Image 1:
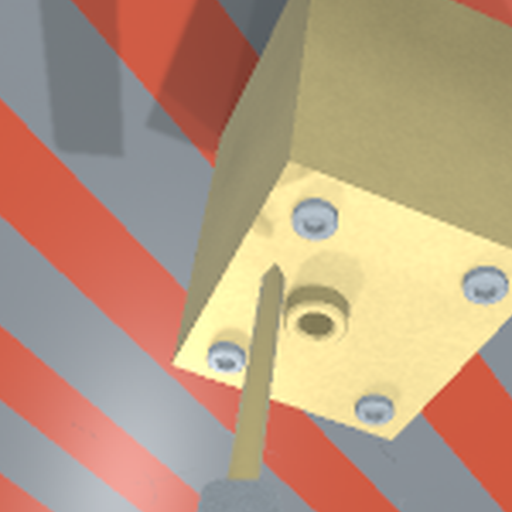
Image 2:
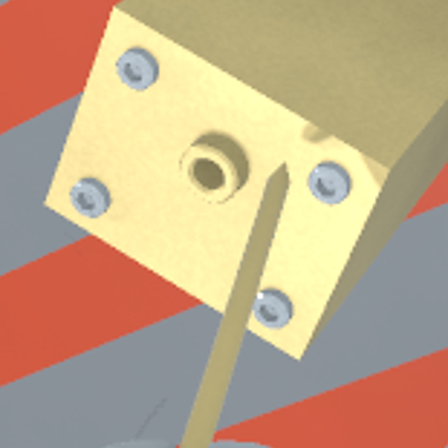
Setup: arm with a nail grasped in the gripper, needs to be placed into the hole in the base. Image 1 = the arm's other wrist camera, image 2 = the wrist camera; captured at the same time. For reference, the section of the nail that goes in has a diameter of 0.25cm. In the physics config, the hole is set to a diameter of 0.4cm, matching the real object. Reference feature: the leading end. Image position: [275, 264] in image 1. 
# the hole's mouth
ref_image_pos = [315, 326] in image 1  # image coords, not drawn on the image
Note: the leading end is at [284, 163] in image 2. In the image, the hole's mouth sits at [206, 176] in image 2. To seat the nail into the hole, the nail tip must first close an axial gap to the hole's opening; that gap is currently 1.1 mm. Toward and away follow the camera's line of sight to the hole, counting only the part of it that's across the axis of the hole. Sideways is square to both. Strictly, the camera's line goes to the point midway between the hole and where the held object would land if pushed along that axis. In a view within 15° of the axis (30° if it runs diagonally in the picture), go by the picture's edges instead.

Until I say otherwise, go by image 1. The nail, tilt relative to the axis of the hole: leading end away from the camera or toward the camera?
Away

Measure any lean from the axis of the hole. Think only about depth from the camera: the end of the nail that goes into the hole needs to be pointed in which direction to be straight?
Toward the camera

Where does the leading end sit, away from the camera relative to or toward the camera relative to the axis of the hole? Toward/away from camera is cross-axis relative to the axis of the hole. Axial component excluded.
Toward

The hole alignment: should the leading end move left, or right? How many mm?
Right, 5 mm

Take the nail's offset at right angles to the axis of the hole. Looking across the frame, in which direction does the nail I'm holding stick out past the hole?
To the left.
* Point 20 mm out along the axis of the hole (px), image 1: [302, 472]
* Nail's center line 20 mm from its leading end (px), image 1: [260, 364]
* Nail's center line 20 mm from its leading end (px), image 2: [249, 274]
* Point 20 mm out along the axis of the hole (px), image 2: [106, 276]
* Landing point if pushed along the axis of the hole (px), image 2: [289, 158]
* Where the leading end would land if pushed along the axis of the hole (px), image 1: [276, 257]

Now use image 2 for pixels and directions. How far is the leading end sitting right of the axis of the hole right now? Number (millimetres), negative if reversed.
5

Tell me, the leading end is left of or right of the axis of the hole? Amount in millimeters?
Right, 5 mm
